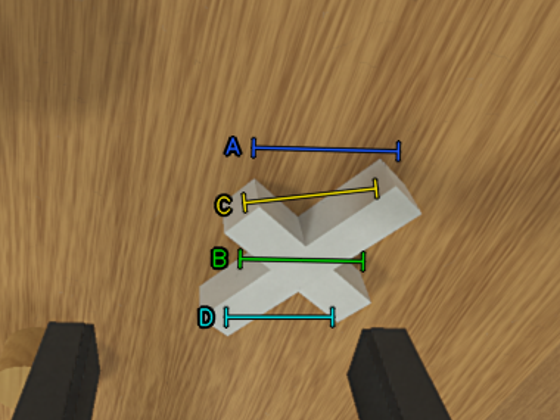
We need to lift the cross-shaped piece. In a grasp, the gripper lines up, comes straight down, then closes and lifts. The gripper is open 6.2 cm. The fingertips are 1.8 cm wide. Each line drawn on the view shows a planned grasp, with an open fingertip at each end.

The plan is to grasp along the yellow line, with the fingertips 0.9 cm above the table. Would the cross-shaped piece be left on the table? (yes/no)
yes
